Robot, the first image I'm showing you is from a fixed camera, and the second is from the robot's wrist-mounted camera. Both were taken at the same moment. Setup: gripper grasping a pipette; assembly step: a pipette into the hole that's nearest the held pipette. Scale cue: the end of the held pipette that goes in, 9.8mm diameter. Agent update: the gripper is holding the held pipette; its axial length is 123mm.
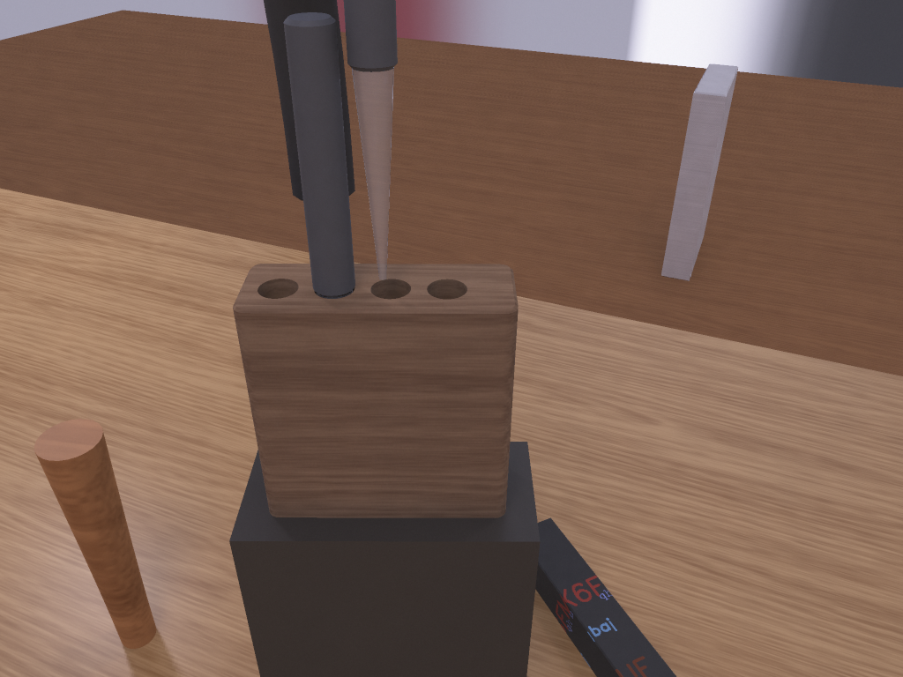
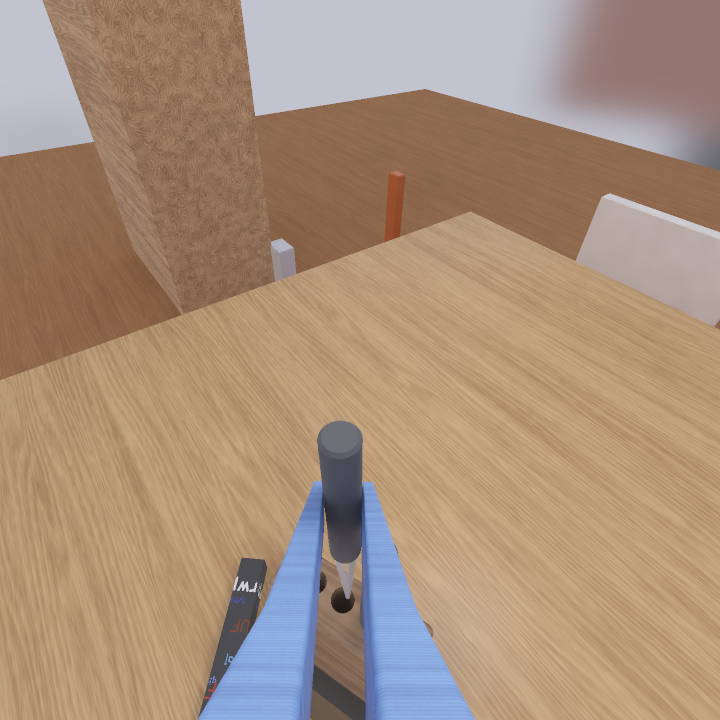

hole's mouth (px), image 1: (390, 288)
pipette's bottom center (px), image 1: (382, 278)
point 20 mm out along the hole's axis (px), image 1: (387, 220)
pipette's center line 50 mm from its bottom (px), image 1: (373, 85)
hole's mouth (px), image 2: (342, 599)
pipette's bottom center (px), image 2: (347, 596)
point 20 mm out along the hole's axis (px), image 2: (342, 583)
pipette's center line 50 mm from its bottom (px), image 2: (345, 552)
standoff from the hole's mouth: 3.9 mm
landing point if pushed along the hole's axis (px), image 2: (347, 599)
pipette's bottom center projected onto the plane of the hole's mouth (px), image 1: (383, 291)

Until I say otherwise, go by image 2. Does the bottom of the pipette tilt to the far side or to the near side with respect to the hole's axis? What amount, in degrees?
far side, 2 deg

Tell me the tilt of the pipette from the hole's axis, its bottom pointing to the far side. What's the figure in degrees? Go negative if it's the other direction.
+2

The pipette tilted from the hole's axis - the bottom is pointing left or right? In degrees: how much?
right, 1 deg

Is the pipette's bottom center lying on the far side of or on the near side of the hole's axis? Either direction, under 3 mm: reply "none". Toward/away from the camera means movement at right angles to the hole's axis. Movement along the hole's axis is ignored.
none

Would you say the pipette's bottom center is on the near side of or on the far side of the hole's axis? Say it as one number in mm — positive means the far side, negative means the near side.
+0.1
